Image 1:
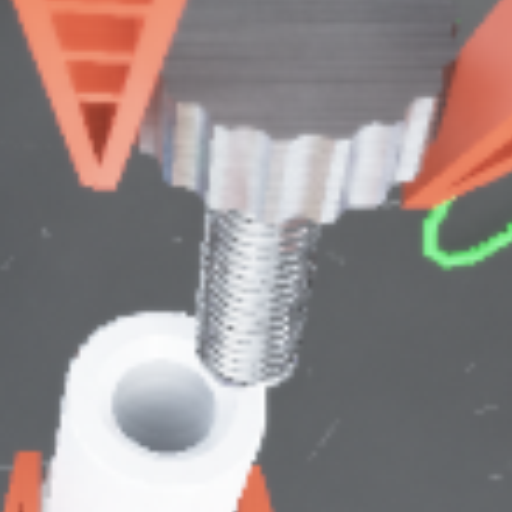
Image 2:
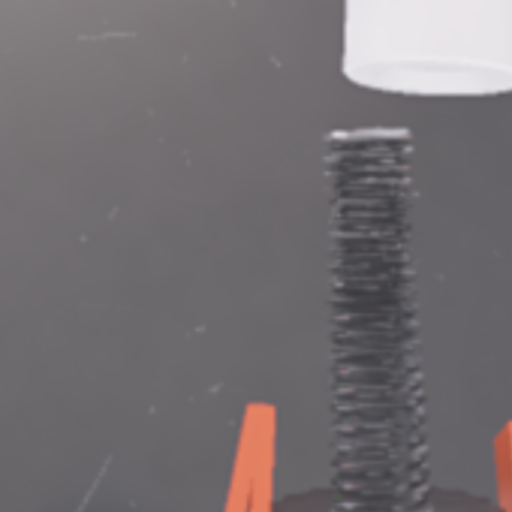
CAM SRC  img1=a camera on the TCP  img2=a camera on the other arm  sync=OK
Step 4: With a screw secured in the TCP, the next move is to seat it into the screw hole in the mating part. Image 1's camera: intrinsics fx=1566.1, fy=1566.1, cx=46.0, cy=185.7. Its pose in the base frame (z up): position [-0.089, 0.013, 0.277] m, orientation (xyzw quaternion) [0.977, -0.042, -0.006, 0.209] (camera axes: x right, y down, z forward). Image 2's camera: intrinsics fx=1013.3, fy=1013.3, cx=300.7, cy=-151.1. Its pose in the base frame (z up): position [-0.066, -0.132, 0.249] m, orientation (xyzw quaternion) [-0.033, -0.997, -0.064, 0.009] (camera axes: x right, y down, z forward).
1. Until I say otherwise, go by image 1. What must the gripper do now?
Swing the screw's rear end 5° right, pivoting on its leading end. Move the screw 7 mm left and 5 mm towards the camera. Then push it straight in.
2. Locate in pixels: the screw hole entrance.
(166, 396)
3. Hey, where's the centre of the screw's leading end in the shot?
(245, 348)
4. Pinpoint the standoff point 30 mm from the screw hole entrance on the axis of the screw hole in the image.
(202, 254)
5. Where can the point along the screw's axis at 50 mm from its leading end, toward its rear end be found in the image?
(288, 43)
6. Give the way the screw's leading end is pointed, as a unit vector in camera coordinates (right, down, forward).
[0.02, 0.62, 0.78]
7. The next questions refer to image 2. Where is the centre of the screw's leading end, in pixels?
(367, 132)
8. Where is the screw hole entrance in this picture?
(434, 78)
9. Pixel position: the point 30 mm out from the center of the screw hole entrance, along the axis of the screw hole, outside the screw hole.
(431, 331)
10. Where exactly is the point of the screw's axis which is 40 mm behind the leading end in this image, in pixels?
(380, 487)
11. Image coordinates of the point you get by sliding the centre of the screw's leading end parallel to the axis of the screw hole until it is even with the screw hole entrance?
(369, 77)
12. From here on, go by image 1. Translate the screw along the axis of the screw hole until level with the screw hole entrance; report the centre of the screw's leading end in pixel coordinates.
(235, 379)
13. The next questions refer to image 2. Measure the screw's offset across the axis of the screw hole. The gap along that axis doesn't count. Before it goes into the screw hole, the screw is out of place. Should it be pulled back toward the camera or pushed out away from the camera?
Pulled back
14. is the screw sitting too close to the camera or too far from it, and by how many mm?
too far from the camera, 2 mm
